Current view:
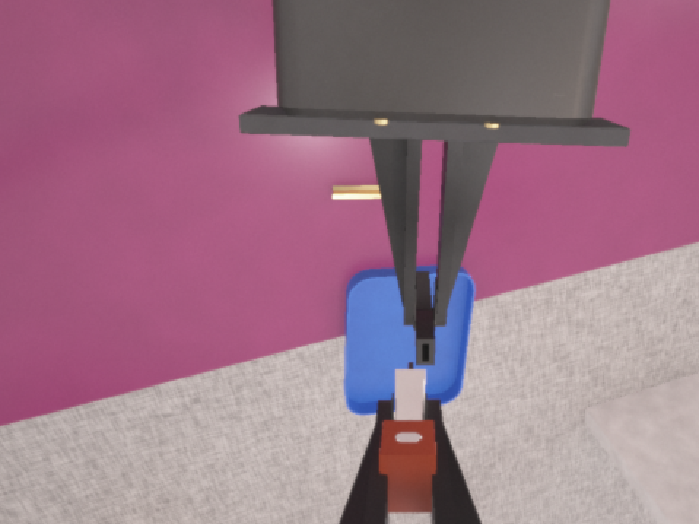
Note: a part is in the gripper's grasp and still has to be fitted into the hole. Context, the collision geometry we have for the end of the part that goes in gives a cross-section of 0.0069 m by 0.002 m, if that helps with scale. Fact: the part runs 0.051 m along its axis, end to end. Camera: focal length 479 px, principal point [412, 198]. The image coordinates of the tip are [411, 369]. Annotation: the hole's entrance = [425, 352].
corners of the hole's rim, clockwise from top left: [422, 344], [429, 344], [429, 361], [422, 361]
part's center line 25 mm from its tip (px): [409, 414]
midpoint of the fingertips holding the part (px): [409, 406]
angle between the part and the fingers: 8°
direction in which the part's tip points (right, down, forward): [0.01, -0.16, 0.99]
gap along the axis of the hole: 8.4 mm
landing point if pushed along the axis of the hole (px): [410, 352]
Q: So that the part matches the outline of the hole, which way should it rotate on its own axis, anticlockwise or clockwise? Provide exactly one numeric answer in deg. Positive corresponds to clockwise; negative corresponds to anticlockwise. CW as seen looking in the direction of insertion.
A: 0
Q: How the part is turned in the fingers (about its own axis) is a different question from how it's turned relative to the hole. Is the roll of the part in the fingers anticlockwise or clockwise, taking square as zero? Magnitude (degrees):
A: 0°
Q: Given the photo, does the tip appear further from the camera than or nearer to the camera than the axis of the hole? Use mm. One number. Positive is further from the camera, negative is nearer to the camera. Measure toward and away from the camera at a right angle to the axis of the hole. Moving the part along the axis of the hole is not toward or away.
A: -0.4
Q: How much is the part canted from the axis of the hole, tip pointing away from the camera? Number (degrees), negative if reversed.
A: +11
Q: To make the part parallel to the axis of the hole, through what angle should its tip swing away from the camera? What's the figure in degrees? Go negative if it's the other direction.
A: -11
